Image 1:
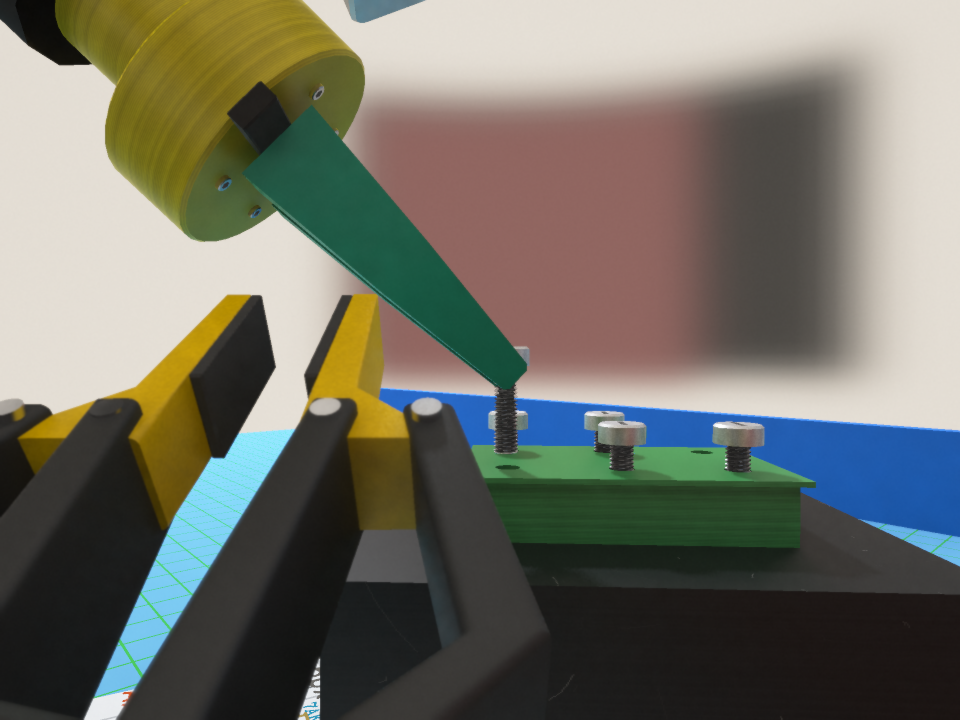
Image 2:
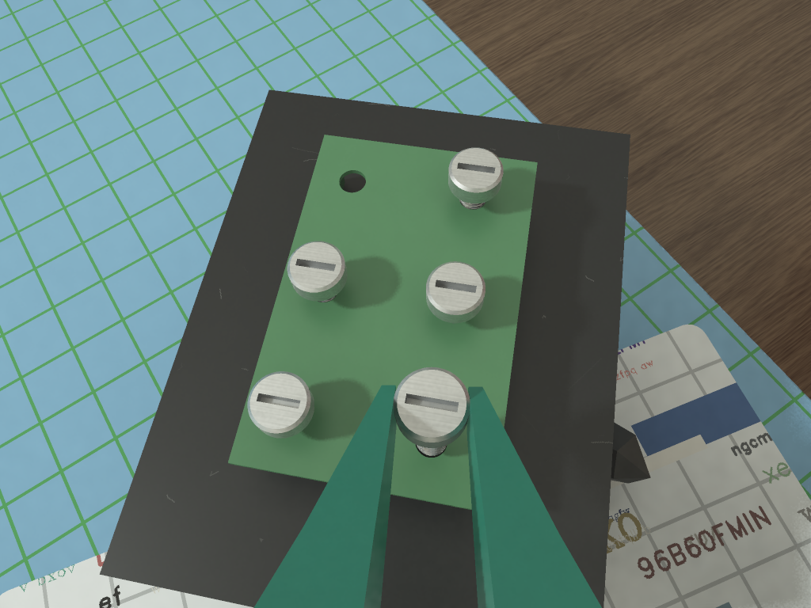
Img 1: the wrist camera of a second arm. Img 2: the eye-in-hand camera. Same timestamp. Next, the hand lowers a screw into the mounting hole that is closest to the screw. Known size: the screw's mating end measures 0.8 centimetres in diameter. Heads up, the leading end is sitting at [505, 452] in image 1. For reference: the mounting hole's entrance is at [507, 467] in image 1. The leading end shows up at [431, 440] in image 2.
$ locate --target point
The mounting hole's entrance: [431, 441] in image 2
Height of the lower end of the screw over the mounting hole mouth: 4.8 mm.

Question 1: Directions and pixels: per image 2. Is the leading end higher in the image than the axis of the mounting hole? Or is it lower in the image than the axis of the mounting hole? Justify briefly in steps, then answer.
Leading end at [431, 440], mounting hole at [431, 441]
Gap along the axis ≈ 4.8 mm
Pushed straight in, it lands at [431, 444]
Its miss has a component of 2.8 px down in the image
Scale that way ≈ 3.97 px/mm
Offset = 2.8 / 3.97 = 0.7 mm
Final answer: Lower
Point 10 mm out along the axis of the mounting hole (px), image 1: [507, 436]
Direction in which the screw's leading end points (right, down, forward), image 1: [0.00, 1.00, 0.00]
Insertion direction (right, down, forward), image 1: [0.00, 1.00, 0.00]
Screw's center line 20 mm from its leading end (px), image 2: [431, 420]
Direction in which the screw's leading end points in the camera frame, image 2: [0.04, 0.41, 0.91]
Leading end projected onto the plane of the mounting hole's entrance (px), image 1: [505, 467]
